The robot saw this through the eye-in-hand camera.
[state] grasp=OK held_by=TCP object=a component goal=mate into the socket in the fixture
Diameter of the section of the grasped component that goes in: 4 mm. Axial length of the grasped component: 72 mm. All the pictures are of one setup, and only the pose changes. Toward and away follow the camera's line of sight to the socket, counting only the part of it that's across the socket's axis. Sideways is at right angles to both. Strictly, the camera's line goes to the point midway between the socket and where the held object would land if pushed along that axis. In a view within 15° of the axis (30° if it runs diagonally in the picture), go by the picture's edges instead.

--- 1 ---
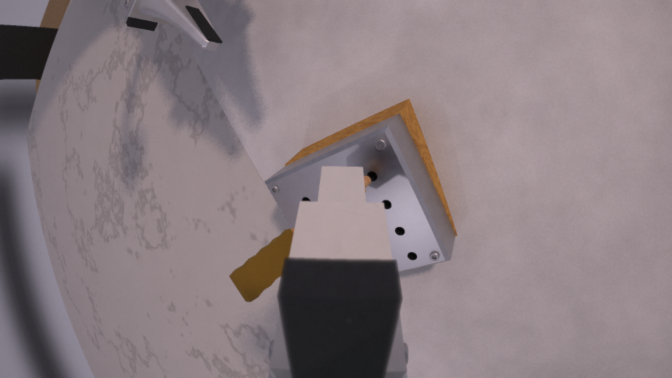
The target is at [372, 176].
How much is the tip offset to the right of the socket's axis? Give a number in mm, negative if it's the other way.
-1.1

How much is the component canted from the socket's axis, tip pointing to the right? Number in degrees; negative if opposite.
11

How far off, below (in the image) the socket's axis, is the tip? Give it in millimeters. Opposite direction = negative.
0.3

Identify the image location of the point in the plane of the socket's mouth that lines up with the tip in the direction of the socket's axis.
[369, 176]

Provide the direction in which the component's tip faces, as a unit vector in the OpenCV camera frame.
[0.54, -0.43, 0.72]

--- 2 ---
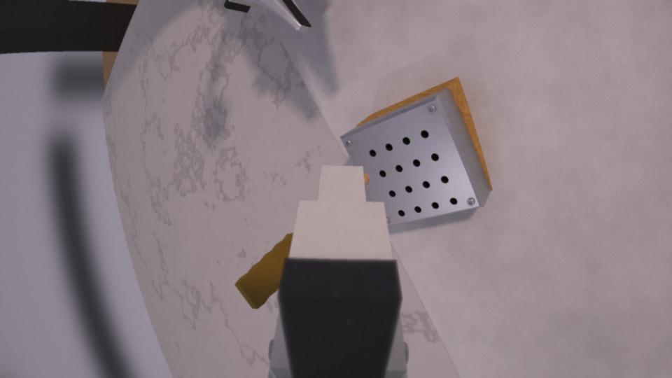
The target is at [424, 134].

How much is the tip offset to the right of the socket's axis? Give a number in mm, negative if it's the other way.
-4.0

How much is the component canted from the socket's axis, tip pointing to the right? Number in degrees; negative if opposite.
-2

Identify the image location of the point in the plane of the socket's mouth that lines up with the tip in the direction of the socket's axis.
[417, 133]

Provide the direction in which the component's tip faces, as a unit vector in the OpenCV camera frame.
[0.52, -0.48, 0.71]

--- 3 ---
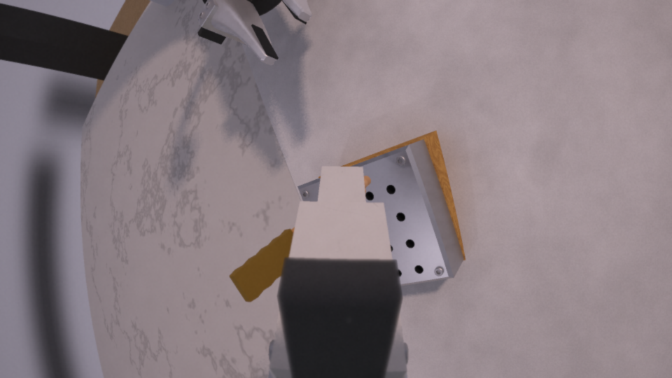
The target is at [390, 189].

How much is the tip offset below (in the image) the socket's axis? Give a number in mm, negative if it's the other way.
-8.6

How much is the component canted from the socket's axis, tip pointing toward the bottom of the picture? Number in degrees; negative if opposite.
-9

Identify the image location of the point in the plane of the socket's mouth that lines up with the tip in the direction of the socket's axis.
[388, 169]

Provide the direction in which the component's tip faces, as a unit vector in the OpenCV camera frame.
[0.54, -0.43, 0.72]

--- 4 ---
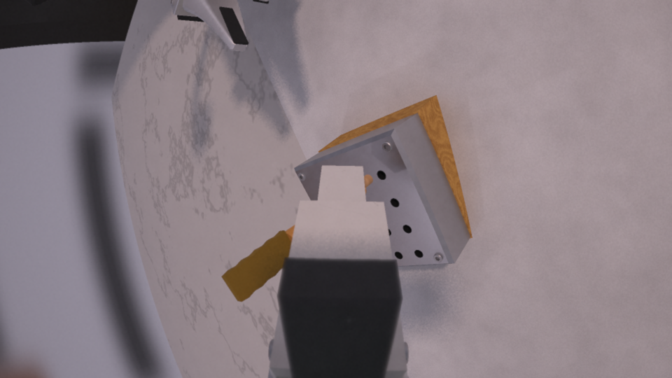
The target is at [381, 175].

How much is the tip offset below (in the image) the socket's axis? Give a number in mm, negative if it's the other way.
-2.2

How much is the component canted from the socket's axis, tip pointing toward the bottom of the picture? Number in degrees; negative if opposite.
0

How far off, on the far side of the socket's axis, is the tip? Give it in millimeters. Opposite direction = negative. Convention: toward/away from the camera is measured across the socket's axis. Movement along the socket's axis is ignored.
-3.0

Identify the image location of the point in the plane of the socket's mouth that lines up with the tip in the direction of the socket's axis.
[382, 167]

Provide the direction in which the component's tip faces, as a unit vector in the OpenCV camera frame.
[0.60, -0.46, 0.65]

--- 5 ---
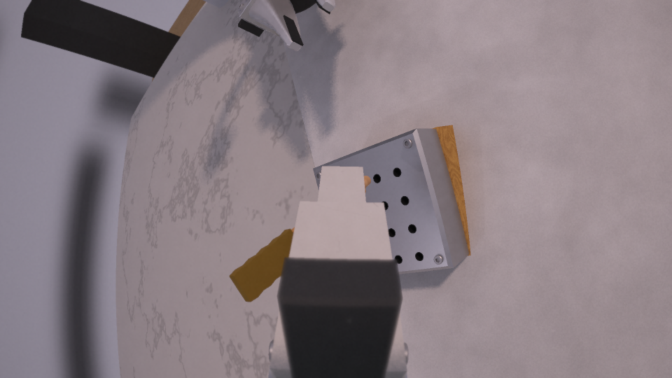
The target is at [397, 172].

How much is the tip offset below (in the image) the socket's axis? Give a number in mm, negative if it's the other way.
0.7

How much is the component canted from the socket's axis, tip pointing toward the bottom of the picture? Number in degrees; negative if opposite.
-18

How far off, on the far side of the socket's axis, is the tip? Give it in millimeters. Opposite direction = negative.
-1.5

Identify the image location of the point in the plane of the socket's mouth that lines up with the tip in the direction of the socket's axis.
[400, 173]

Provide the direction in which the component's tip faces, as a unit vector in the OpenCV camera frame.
[0.54, -0.43, 0.72]
